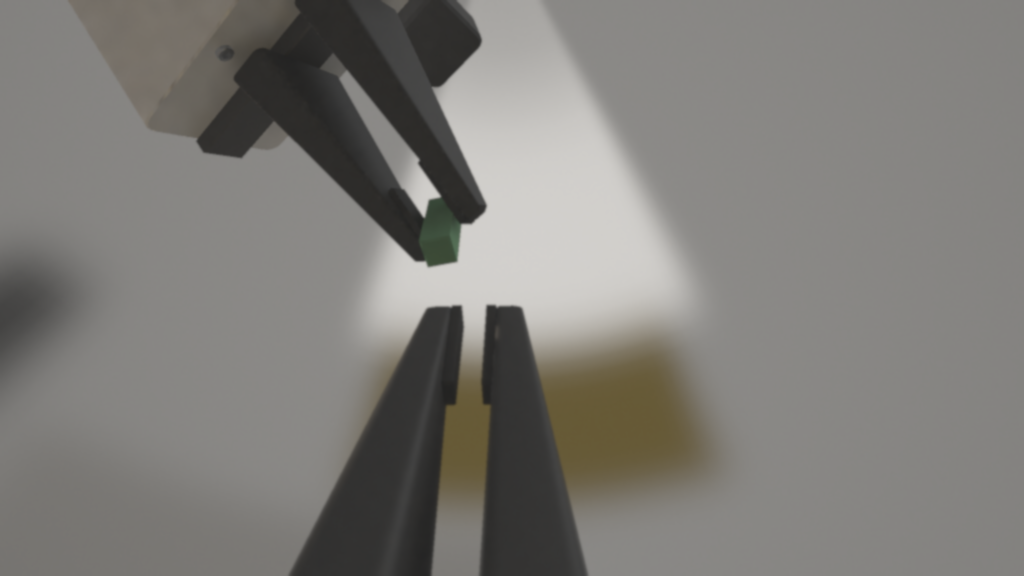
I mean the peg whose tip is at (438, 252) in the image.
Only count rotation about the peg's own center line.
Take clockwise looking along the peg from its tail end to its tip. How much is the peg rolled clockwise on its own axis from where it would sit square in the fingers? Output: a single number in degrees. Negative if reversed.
-32
